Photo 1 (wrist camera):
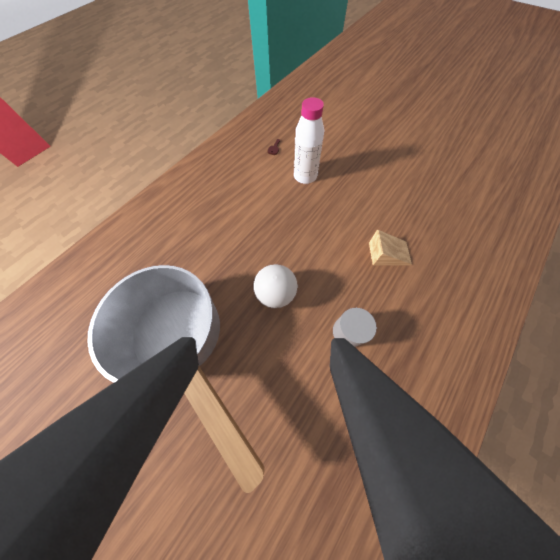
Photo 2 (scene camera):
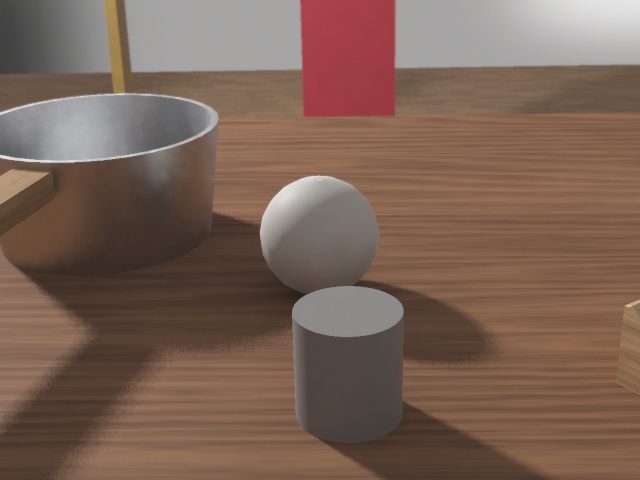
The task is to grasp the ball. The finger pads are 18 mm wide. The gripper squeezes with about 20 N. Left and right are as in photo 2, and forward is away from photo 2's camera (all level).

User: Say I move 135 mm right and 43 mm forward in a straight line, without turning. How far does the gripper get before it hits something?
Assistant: All the way
